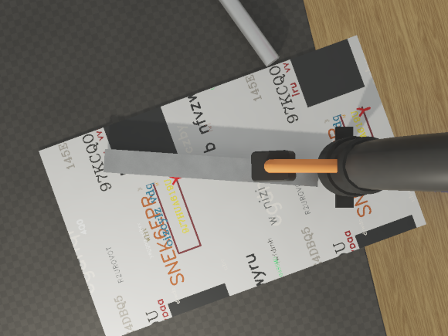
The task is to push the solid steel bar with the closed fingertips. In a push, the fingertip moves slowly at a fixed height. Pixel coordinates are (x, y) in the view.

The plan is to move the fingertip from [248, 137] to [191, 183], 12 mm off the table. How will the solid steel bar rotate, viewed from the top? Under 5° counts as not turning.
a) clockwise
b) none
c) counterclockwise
b

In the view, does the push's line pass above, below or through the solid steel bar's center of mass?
Through it

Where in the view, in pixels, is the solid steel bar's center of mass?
[211, 168]

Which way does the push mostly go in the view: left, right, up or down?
left
